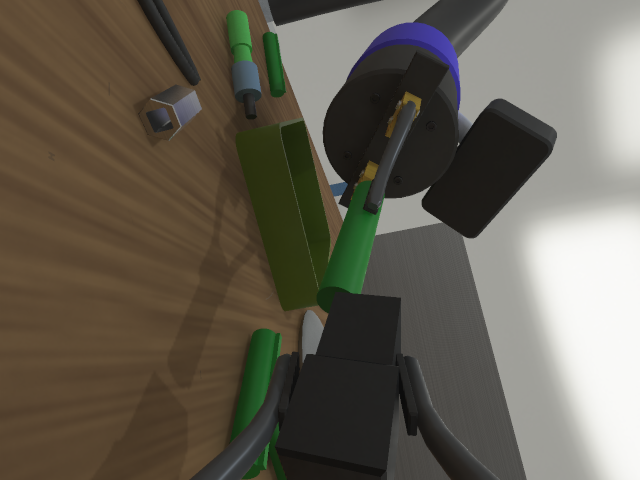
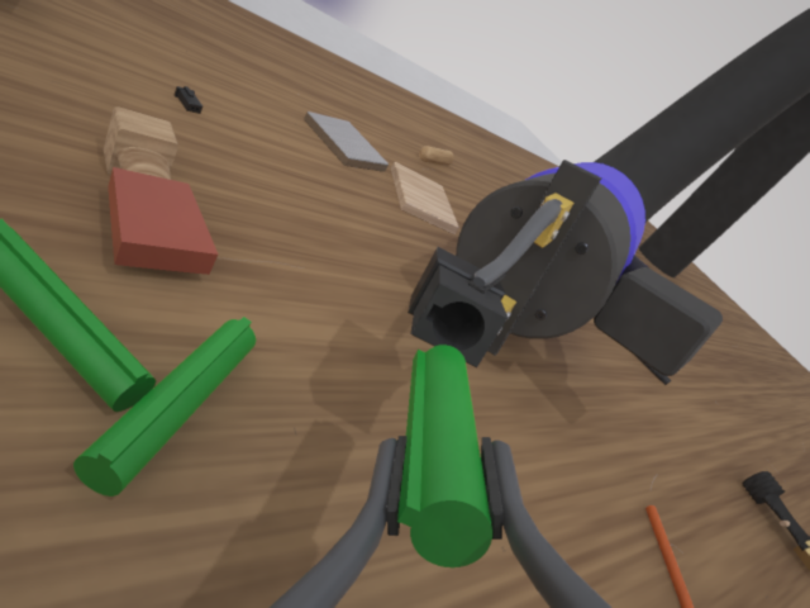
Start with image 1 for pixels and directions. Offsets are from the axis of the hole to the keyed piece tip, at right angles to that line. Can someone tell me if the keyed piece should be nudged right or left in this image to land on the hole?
It should be nudged right.
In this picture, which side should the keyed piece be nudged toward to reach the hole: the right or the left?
It should be nudged toward the right.
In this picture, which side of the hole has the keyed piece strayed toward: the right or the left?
It has strayed toward the left.
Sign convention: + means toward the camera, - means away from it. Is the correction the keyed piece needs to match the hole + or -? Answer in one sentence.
The correction is +.
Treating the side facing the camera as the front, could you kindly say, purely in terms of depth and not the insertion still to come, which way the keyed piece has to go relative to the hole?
Toward the front
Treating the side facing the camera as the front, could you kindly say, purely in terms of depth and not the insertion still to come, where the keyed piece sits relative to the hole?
Behind it
